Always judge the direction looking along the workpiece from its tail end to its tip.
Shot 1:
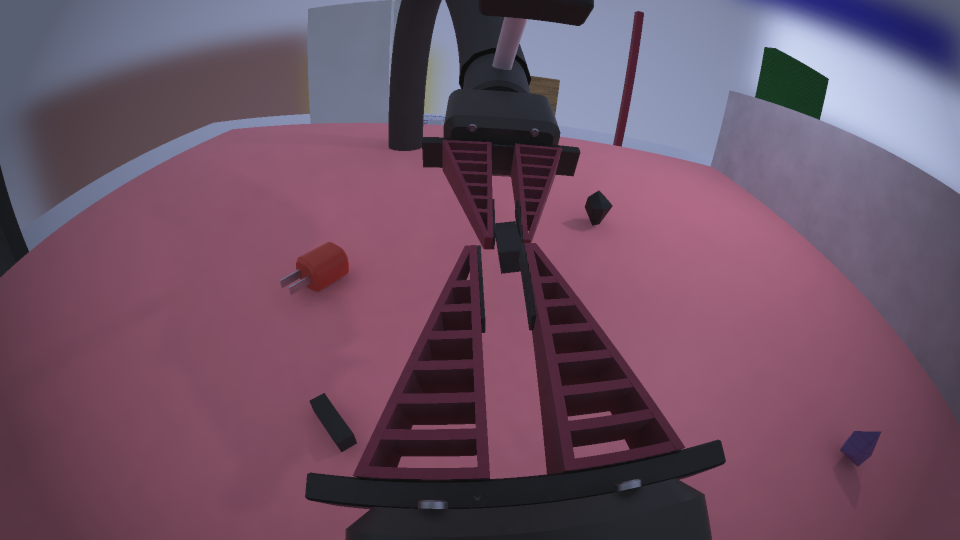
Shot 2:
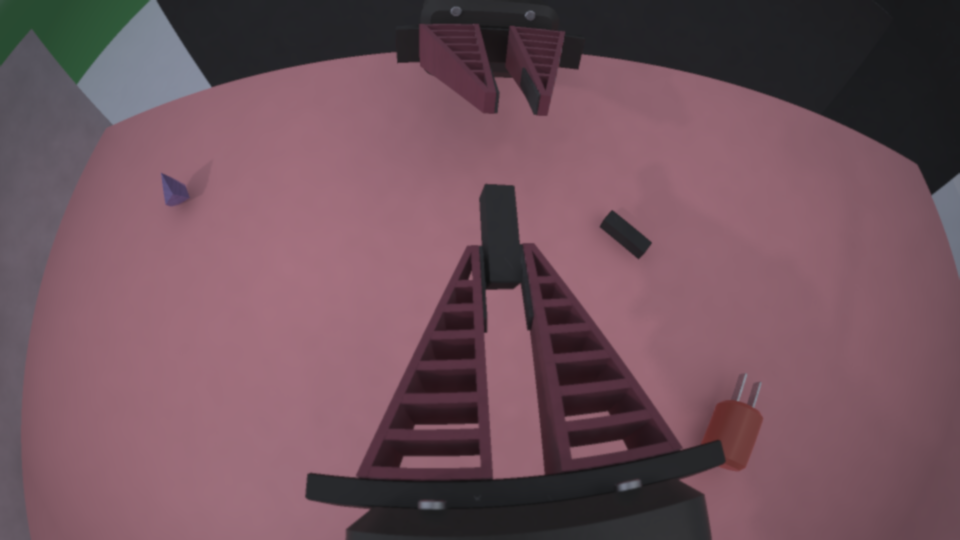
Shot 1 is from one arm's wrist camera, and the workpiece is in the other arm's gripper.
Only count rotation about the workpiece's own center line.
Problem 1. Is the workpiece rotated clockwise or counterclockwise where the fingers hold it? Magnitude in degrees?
10° clockwise

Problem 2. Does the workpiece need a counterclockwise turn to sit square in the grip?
yes
